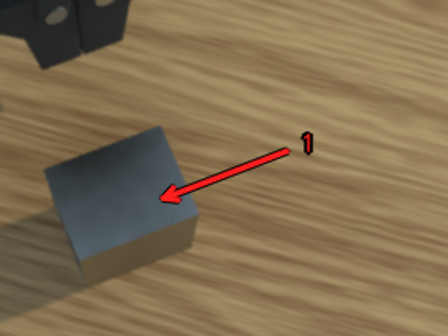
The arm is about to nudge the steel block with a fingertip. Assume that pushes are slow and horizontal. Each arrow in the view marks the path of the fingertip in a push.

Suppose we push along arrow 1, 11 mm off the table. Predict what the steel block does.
It slides along with almost no turn.
